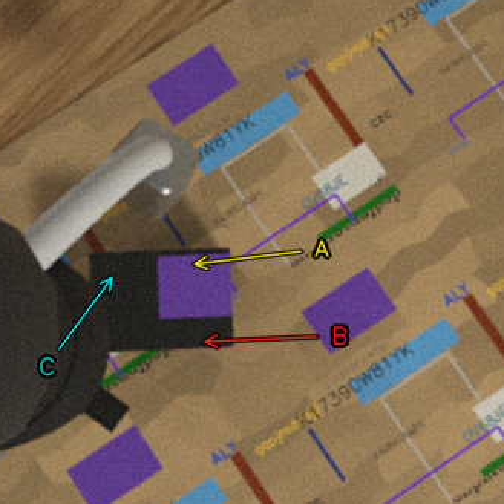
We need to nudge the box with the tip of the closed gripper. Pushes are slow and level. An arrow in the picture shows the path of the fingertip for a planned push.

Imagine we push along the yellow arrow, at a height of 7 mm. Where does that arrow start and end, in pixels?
From [301, 251] to [195, 264]

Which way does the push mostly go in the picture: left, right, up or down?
left

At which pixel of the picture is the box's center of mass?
[163, 302]

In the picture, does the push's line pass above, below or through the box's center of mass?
Above it

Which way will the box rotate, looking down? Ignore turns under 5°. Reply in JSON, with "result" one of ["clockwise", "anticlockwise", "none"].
{"result": "anticlockwise"}
